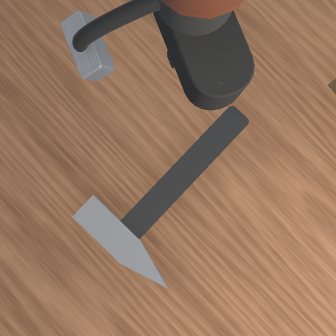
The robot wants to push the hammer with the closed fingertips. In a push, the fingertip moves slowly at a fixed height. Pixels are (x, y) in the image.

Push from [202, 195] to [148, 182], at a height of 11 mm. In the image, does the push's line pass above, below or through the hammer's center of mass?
Above it

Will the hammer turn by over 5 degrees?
Yes.
